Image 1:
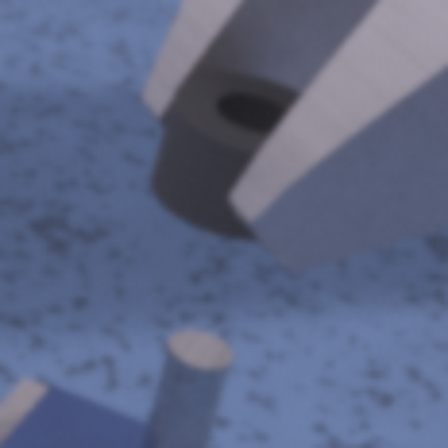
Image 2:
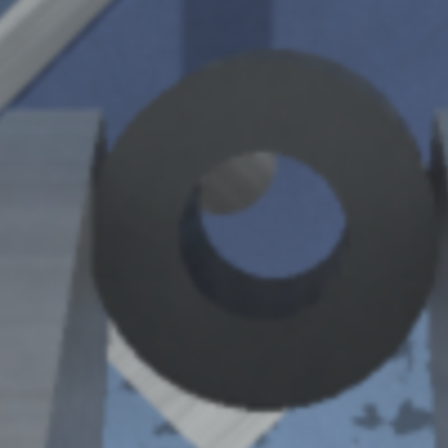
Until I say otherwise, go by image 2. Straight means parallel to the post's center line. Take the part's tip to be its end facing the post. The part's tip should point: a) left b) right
a
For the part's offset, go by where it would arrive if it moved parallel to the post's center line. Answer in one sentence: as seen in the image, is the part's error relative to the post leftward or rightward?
Its error is rightward.
